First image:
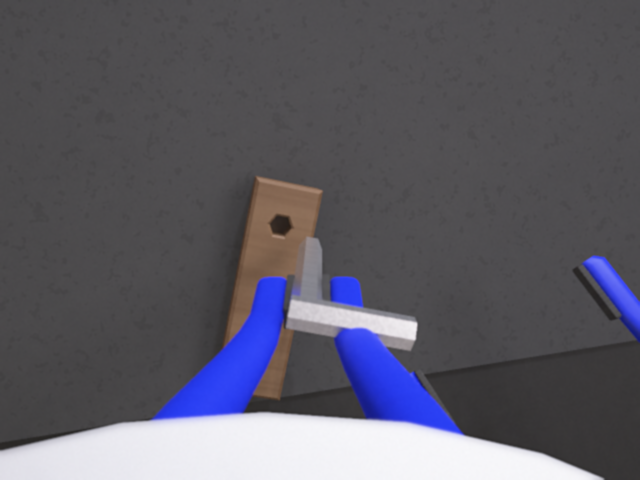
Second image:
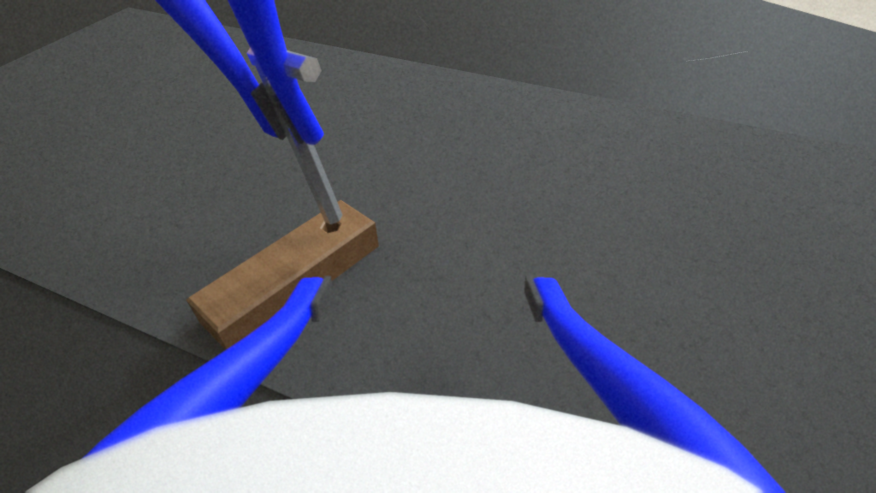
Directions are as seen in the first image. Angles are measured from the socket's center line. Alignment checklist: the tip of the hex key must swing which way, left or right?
left

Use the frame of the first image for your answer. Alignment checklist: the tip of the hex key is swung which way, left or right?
right

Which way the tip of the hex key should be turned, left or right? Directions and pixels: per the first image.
It should be turned to the left.

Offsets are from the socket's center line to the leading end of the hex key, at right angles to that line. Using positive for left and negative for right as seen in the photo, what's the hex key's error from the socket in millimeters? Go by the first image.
-7.9 mm

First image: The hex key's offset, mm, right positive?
7.9 mm

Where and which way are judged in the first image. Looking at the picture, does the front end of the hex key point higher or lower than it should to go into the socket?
higher

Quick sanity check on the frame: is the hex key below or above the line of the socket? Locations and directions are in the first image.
Below
